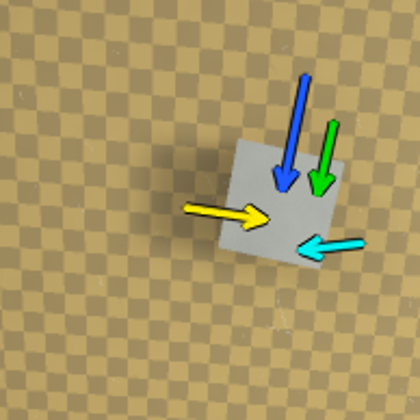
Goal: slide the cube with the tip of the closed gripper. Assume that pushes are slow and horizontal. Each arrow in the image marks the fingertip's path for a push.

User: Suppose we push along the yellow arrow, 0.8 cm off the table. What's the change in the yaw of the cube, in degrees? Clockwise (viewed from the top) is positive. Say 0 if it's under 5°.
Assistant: -14
